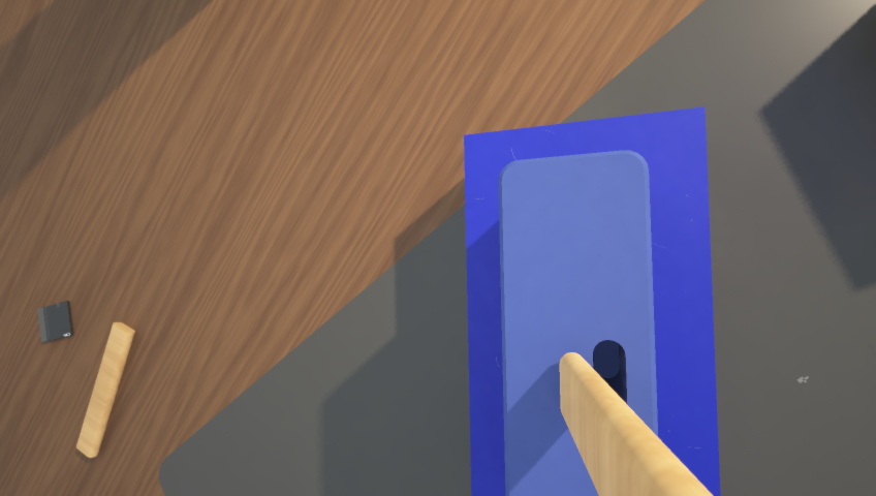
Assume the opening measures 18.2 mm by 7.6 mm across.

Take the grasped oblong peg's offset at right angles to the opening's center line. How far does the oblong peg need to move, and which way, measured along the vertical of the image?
2.4 mm toward the top
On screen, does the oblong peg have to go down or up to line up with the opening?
Up
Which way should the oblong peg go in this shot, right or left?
It should go right.
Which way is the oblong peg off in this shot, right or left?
It's off to the left.
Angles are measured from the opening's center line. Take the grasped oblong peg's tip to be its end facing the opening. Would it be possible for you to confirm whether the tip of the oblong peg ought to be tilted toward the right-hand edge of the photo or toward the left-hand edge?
It ought to be tilted toward the right-hand edge.
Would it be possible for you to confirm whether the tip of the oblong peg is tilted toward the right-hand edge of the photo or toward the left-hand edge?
It is tilted toward the left-hand edge.
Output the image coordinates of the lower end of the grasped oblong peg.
(572, 386)
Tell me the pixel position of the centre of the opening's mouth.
(609, 376)
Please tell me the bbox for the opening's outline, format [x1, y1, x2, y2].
[592, 340, 627, 413]
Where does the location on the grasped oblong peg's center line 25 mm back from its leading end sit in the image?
(595, 421)
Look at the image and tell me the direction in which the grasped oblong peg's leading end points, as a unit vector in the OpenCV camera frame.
[0.13, 0.04, 0.99]
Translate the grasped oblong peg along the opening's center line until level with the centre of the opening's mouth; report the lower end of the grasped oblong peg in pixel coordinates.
(573, 383)
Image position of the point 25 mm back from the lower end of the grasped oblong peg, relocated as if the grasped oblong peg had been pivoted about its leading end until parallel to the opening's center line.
(567, 420)
